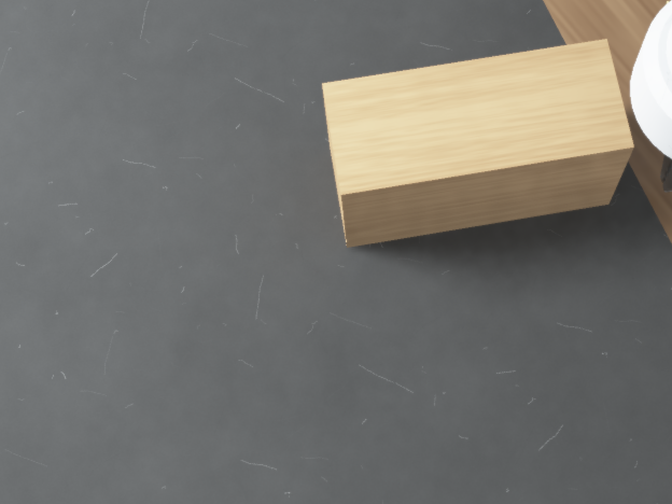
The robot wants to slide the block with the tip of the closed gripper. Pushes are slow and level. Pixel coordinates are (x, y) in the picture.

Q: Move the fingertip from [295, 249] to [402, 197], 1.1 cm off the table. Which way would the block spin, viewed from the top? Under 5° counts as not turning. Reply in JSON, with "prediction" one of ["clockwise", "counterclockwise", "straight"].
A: {"prediction": "straight"}

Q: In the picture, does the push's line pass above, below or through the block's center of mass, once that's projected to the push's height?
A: Through it
